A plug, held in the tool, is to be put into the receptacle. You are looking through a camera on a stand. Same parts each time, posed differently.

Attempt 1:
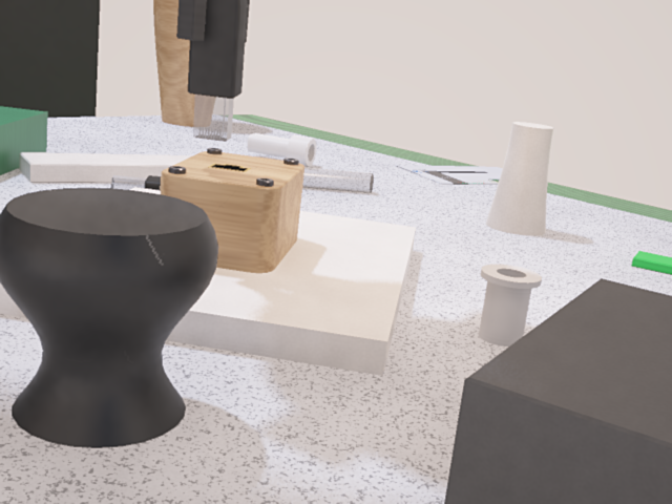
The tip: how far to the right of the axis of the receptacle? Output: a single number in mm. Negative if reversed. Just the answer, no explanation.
-6.6
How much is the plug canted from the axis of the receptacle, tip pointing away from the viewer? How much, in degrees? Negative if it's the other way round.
+3.3
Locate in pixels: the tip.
(212, 138)

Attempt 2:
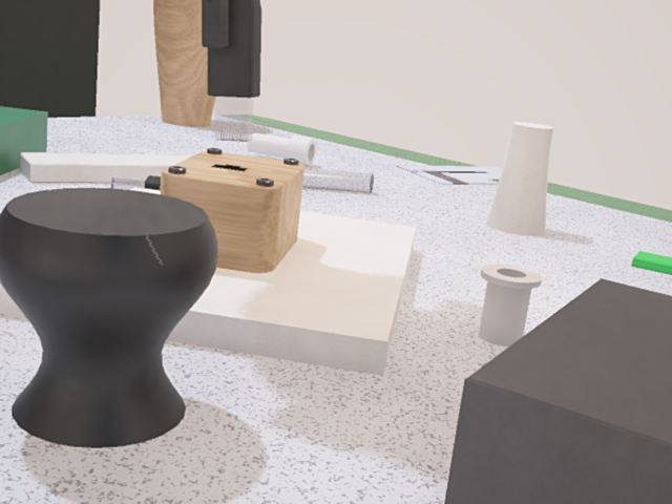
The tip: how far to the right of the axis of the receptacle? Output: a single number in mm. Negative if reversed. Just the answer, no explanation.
+0.6
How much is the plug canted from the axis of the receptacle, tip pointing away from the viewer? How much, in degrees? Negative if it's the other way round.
-3.6
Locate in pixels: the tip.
(233, 140)
